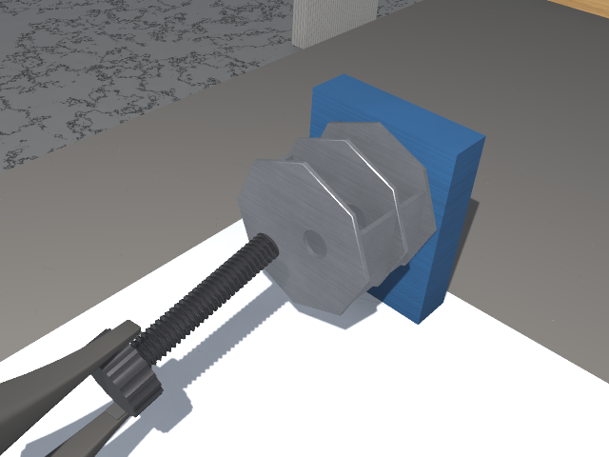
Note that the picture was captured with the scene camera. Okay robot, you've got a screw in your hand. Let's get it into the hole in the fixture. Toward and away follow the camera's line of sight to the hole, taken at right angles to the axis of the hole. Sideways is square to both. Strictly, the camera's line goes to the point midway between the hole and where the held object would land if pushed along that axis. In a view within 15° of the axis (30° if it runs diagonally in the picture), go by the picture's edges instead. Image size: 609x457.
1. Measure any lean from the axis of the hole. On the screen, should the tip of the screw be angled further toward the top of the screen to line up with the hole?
No

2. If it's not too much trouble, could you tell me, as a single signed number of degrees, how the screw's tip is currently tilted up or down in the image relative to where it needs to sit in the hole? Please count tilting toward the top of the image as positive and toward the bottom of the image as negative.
+8°

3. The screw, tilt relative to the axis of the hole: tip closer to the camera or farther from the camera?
Closer

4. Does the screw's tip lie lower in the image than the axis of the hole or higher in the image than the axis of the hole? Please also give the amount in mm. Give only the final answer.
13.0 mm higher

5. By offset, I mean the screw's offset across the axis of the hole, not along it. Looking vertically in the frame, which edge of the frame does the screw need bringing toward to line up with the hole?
The bottom edge
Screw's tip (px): (268, 244)
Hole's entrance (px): (314, 244)
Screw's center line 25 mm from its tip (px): (234, 274)
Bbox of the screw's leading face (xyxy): [258, 233, 279, 255]
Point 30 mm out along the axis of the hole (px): (275, 269)
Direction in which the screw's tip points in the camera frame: [0.66, -0.58, 0.48]
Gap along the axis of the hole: 28.2 mm
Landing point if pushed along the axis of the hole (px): (306, 221)
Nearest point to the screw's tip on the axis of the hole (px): (278, 268)
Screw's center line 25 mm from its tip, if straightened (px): (232, 266)
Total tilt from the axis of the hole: 11°
